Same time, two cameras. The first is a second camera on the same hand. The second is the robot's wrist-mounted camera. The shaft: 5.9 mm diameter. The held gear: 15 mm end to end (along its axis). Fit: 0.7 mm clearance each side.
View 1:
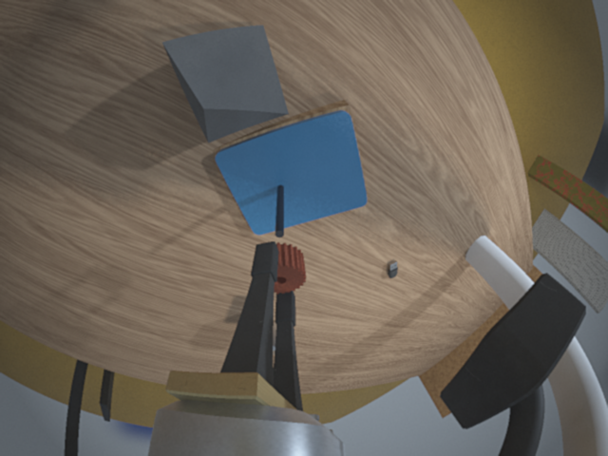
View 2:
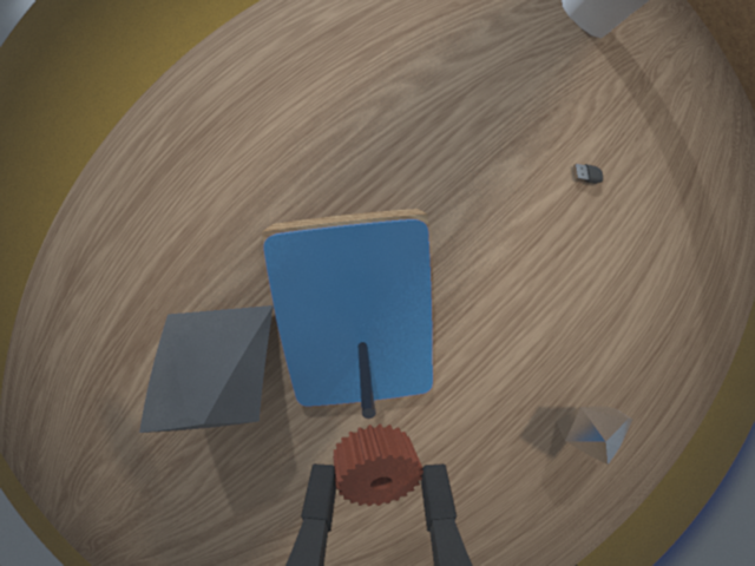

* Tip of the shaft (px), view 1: (279, 234)
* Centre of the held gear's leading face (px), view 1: (278, 259)
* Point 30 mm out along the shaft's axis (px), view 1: (279, 269)
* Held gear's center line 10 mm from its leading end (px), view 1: (279, 273)
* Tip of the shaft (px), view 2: (368, 413)
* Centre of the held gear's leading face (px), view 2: (372, 452)
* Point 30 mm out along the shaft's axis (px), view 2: (374, 469)
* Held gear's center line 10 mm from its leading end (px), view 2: (378, 473)
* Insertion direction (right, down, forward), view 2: [-0.09, -0.27, 0.96]
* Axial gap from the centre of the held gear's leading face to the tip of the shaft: 22 mm
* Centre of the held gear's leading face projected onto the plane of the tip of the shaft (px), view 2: (368, 413)
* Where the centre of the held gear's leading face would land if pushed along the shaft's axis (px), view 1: (279, 234)
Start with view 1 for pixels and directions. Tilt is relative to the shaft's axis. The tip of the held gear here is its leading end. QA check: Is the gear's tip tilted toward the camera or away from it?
The tip is tilted 6° toward the camera.
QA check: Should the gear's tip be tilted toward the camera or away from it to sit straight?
The tip should be tilted 6° away from the camera.
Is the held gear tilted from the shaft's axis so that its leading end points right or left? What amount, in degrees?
Left, 2°
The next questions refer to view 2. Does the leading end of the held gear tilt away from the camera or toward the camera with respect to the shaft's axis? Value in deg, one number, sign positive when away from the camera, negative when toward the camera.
0
